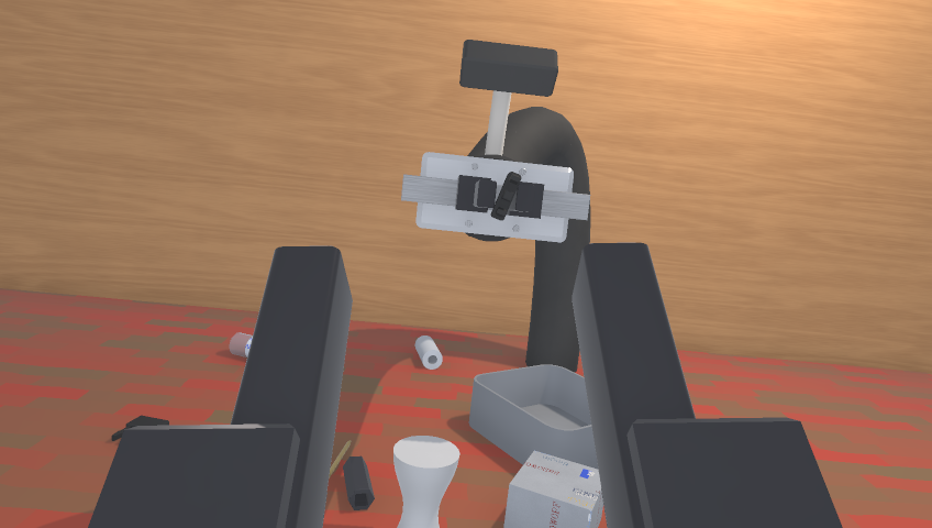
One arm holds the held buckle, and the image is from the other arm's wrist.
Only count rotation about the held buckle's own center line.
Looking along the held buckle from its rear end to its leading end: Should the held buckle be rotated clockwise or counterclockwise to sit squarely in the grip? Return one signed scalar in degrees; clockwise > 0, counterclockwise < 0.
17

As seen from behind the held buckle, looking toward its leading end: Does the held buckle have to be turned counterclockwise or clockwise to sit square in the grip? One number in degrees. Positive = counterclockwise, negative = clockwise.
-17

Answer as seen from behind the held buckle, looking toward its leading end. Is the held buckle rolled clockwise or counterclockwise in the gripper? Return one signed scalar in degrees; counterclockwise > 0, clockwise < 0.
17
